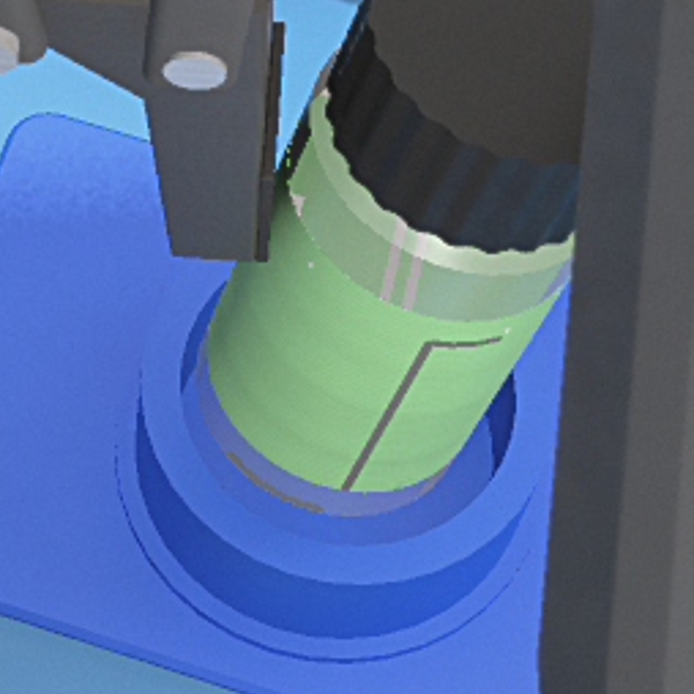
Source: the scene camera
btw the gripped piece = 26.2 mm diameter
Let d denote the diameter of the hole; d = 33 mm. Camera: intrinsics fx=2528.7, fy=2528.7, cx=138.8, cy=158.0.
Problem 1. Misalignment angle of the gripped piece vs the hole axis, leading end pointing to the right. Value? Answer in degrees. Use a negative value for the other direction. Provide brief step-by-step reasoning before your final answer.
Leading end at (324, 403)
50 mm back along its center line: (493, 86)
If it were straight, that would be at (390, 135)
The difference has a component of 88.3 px to the right
At about 12.76 px/mm, that's 88.3 / 12.76 = 6.9 mm
Its rear end leans asin(6.9 / 50) = 8° that way, so its leading end points to the left
So: -8

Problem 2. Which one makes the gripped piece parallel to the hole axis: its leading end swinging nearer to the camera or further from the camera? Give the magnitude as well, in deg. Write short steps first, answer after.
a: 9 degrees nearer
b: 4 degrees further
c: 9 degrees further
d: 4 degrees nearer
Leading end at (324, 403)
50 mm back along its center line: (493, 86)
If it were straight, that would be at (390, 135)
The difference has a component of 79.2 px further from the camera
At about 10.72 px/mm, that's 79.2 / 10.72 = 7.4 mm
Its rear end leans asin(7.4 / 50) = 9° that way, so its leading end points nearer to the camera
So: c

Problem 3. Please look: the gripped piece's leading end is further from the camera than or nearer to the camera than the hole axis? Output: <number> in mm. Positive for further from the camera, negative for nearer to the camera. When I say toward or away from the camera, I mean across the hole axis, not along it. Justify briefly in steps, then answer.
Leading end at (324, 403), hole at (348, 387)
Gap along the axis ≈ 4.9 mm
Pushed straight in, it lands at (319, 424)
Its miss has a component of 43.4 px nearer to the camera
Scale that way ≈ 9.31 px/mm
Offset = 43.4 / 9.31 = 4.7 mm
So: -4.7
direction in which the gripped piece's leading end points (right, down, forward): [-0.21, 0.58, 0.79]
